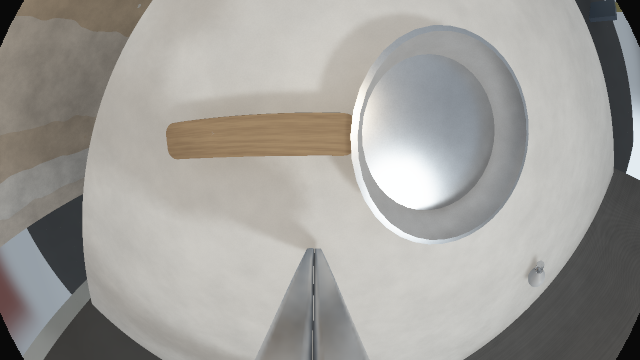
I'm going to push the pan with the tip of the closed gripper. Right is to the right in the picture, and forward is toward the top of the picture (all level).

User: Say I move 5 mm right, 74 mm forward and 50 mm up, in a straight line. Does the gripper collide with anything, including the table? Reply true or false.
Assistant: false

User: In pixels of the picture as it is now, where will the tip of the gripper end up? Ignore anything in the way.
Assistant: [322, 180]
